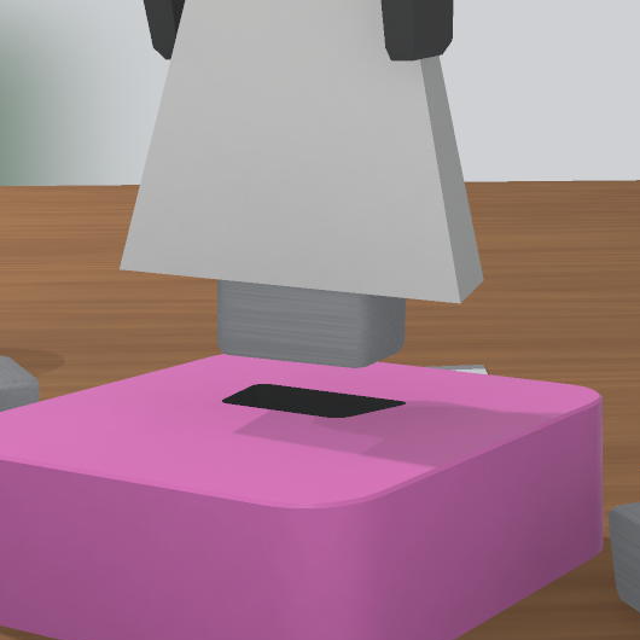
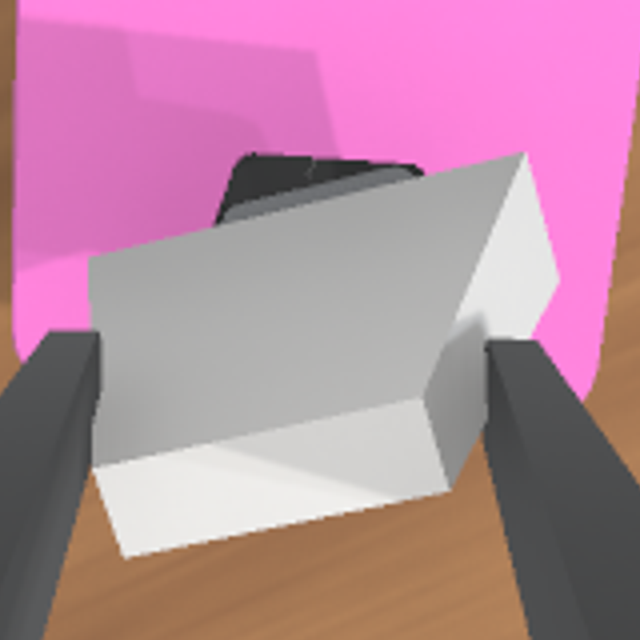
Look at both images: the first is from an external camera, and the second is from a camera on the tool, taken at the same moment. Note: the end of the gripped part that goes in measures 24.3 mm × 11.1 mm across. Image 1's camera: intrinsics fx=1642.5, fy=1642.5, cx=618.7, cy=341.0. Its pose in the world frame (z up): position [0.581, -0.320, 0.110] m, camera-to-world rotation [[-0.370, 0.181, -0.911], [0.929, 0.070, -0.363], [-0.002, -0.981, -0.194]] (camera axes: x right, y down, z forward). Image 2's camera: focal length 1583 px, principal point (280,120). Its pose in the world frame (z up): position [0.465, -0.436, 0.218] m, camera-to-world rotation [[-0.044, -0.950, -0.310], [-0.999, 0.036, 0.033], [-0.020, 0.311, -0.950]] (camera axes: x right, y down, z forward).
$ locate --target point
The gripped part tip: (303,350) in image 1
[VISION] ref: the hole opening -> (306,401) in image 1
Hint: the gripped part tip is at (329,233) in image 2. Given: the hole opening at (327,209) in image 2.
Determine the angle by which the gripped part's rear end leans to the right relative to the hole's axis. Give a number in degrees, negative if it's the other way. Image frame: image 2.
-5

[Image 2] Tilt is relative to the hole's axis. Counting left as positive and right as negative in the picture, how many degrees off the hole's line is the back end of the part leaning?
5°

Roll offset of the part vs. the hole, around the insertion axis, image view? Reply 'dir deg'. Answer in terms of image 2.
ccw 20

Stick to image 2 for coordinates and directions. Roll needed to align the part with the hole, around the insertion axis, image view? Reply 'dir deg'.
cw 20

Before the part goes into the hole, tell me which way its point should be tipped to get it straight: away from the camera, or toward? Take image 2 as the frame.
Toward

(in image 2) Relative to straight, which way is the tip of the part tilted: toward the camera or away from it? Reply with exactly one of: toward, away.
away
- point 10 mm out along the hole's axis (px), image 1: (303,325)
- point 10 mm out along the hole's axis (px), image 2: (328,246)
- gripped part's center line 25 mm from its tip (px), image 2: (305,331)
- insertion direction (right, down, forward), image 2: [0.02, -0.31, 0.95]
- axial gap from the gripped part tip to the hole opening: 7 mm
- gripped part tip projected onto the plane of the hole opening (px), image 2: (328,209)
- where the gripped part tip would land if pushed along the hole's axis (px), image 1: (305,401)
